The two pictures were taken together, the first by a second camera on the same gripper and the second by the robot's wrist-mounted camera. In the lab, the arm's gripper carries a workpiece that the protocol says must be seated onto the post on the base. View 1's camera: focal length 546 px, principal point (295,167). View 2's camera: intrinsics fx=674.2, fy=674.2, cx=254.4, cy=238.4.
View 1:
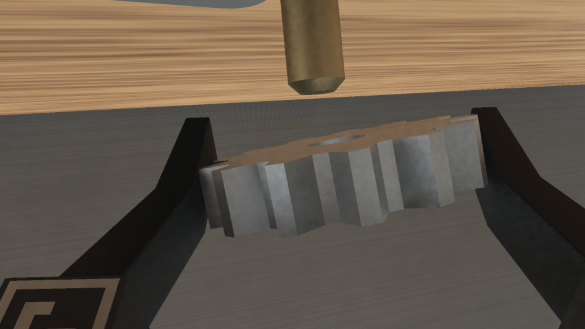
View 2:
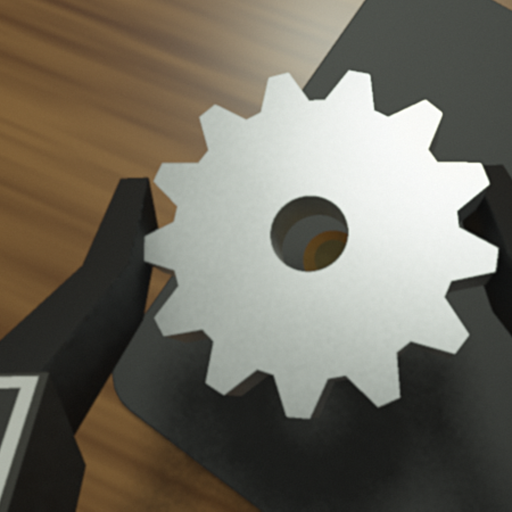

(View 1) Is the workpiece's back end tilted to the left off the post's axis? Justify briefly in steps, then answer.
Leading end at (335,140)
10 mm back along its center line: (345,193)
If it were straight, that would be at (340,194)
The difference has a component of 5.1 px to the right
At about 5.4 px/mm, that's 5.1 / 5.4 = 0.9 mm
Its back end leans asin(0.9 / 10) = 5° that way, so its leading end points to the left
So: No
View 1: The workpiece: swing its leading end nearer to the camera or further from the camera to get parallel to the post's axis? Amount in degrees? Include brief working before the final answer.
If it were straight, the workpiece would be seen about 89° from end-on
It's seen about 94° from end-on
Its back end leans 94 - 89 = 5° further from the camera, so its leading end points nearer to the camera
So: Further, 5°
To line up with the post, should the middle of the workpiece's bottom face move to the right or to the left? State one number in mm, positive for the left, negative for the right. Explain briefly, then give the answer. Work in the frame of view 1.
Leading end at (335,140), post at (317,92)
Gap along the axis ≈ 9.1 mm
Pushed straight on, it lands at (331,91)
Its miss has a component of 13.6 px to the right
Scale that way ≈ 5.45 px/mm
Offset = 13.6 / 5.45 = 2.5 mm
So: +2.5
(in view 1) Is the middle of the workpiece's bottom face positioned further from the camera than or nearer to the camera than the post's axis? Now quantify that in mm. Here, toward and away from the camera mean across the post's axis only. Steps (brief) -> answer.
Leading end at (335,140), post at (317,92)
Gap along the axis ≈ 9.1 mm
Pushed straight on, it lands at (331,91)
Its miss has a component of 0.1 px further from the camera
Scale that way ≈ 0.56 px/mm
Offset = 0.1 / 0.56 = 0.2 mm
So: Further, 0.2 mm
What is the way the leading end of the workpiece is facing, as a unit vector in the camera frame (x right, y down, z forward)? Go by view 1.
[-0.19, -0.98, -0.11]
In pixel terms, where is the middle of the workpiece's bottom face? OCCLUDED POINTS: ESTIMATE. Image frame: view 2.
(317,249)
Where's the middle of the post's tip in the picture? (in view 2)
(333,258)
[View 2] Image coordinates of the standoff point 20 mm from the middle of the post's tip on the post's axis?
(334,239)
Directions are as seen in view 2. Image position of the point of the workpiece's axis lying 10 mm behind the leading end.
(309,234)
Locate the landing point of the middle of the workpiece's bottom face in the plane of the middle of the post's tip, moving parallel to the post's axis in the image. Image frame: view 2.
(318,257)
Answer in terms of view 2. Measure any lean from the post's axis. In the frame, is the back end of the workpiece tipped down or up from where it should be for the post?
up
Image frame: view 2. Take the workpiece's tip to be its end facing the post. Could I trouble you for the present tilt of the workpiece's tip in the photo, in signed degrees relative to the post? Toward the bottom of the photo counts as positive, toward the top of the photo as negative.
+5°
